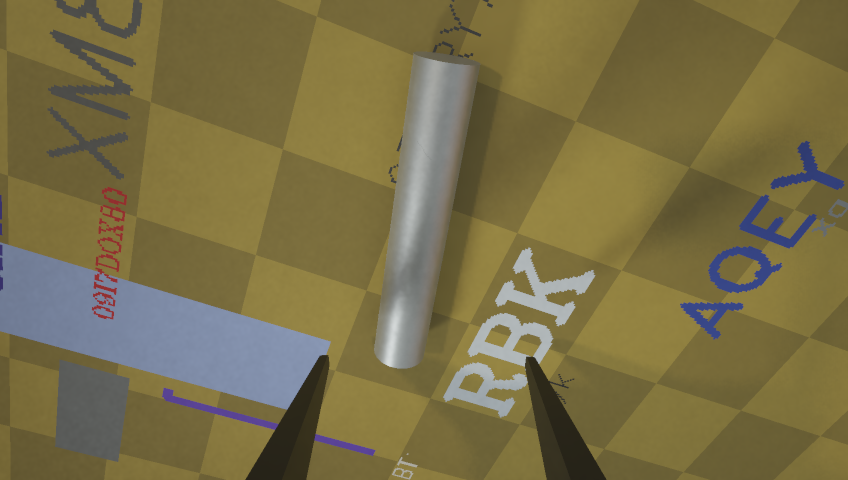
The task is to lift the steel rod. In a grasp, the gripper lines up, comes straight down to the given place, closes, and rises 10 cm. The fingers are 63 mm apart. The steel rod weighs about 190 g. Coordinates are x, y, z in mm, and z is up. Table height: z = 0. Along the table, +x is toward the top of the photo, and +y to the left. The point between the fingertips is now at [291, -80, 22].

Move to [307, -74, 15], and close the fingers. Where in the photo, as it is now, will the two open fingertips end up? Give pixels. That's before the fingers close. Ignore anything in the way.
[310, 306] and [508, 307]

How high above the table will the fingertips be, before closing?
15 mm

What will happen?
It slips out of the fingers as they lift.
